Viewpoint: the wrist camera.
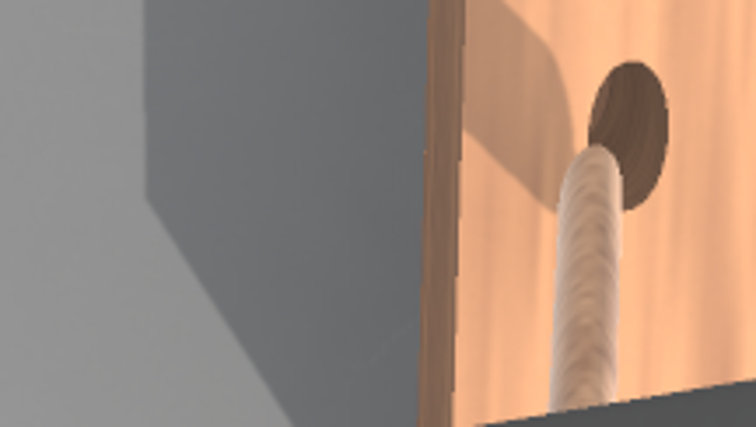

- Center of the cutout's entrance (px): (627, 136)
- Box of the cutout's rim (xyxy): [587, 61, 668, 210]
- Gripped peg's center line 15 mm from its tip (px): (585, 331)
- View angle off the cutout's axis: 12 deg
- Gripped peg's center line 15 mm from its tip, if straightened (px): (622, 247)
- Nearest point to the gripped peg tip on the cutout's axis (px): (636, 145)
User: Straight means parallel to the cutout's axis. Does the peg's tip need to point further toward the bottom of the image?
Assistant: Yes
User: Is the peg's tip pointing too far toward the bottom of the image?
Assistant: No
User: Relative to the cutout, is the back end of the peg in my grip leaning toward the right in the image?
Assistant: No
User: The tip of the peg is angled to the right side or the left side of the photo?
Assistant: It is angled to the right side.
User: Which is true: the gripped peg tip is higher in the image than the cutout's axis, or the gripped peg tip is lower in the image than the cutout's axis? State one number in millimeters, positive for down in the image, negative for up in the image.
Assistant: 4
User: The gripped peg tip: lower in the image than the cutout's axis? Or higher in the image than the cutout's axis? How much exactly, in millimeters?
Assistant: Lower, 4 mm
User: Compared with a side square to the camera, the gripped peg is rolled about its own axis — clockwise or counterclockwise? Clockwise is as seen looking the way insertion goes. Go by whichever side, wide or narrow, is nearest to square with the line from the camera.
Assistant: Clockwise
